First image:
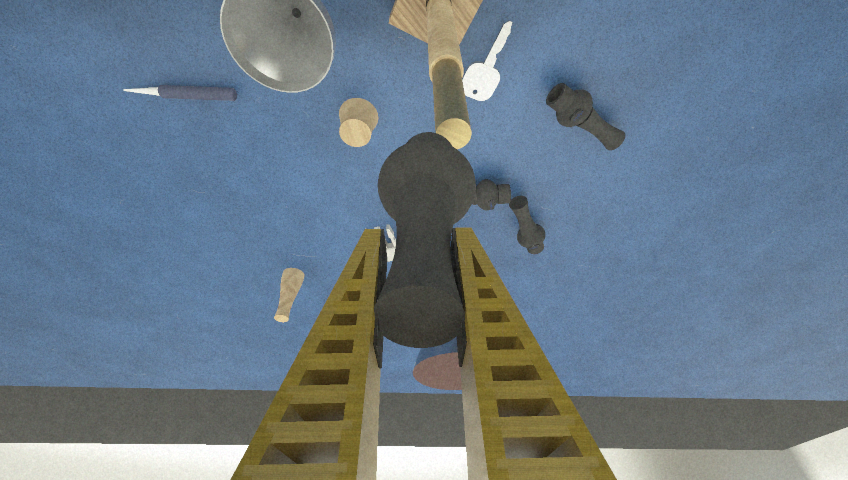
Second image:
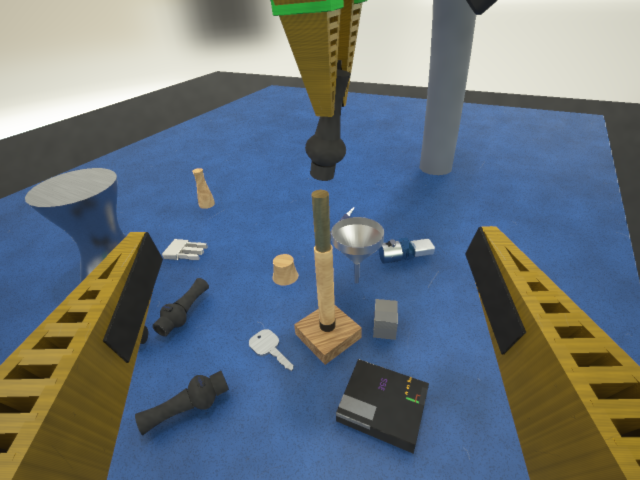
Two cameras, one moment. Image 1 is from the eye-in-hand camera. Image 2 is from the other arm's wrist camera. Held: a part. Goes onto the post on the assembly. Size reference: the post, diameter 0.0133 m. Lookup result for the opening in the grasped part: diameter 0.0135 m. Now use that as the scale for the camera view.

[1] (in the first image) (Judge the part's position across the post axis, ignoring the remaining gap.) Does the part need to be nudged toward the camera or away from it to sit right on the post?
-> Toward it
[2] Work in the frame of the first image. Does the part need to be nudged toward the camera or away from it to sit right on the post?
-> Toward it
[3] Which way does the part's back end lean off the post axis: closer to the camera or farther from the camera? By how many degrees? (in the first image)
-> Closer, 9.9°
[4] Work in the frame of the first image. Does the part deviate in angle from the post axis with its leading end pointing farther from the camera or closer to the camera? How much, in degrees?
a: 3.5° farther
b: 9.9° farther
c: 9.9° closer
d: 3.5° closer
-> b
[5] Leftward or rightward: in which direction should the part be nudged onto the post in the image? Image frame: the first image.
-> Rightward
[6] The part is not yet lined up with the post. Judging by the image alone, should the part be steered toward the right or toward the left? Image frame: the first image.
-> Toward the right
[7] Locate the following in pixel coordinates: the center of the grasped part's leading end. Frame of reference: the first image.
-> (428, 157)
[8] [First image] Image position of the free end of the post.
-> (453, 134)
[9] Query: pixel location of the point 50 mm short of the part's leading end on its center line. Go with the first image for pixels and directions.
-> (423, 244)
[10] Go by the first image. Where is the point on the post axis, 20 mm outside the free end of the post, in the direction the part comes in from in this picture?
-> (457, 167)
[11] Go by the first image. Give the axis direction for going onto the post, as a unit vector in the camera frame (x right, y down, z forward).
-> [-0.01, -0.73, 0.68]
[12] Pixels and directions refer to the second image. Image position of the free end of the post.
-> (320, 193)
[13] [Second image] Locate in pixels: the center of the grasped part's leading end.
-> (322, 175)
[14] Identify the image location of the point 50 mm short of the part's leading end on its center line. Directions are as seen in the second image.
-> (331, 109)
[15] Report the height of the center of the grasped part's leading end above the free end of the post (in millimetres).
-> 11.1 mm
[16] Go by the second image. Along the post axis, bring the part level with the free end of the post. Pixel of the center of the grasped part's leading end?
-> (322, 187)
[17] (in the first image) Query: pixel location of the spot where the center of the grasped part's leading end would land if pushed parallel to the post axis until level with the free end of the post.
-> (427, 139)
